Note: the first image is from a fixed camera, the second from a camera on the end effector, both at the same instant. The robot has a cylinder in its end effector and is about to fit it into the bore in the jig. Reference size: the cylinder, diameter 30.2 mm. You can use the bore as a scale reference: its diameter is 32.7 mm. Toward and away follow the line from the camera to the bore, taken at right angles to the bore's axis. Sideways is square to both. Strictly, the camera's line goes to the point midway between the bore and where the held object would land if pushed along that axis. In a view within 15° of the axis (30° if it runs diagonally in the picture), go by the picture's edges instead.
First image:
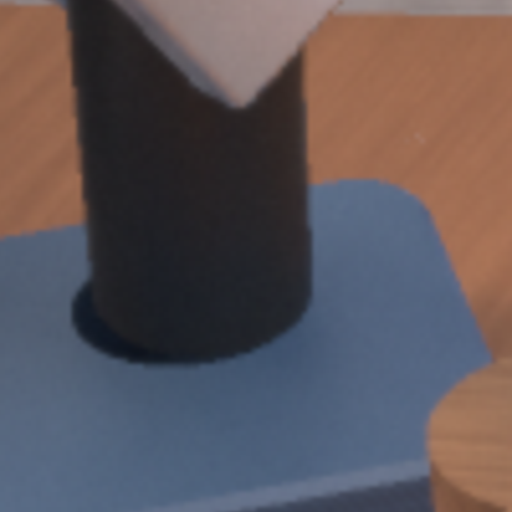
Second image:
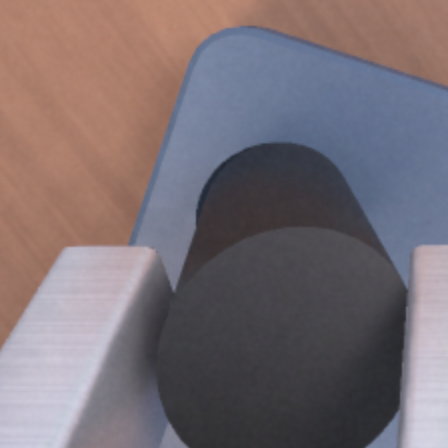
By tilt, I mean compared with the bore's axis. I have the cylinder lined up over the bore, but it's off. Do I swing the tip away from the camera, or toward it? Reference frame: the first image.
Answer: Toward the camera.
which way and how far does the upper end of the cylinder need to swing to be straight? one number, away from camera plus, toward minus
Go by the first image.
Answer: +8°
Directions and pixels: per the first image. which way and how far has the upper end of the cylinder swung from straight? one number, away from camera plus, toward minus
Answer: -8°
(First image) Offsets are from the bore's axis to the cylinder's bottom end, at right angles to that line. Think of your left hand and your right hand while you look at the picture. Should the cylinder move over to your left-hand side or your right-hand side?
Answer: It should move over to the left-hand side.
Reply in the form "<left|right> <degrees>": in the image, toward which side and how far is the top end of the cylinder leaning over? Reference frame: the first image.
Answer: right 4
